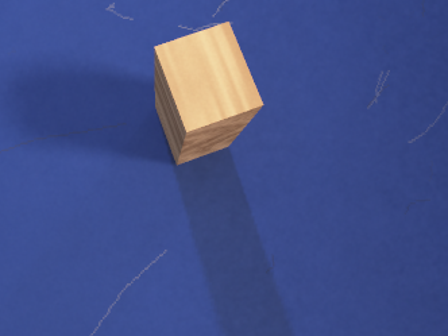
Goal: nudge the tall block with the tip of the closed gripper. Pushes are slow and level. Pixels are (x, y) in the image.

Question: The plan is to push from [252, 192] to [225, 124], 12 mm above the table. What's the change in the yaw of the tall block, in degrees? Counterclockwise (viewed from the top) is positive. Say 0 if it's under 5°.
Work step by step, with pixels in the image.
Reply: In the image, it goes mostly up.
The center of mass is at [198, 105]. Projected to the push's height, it's at [193, 120].
The push's line passes right of the center of mass.
Pushing up, right of the center of mass, turns it counterclockwise.
Answer: 34
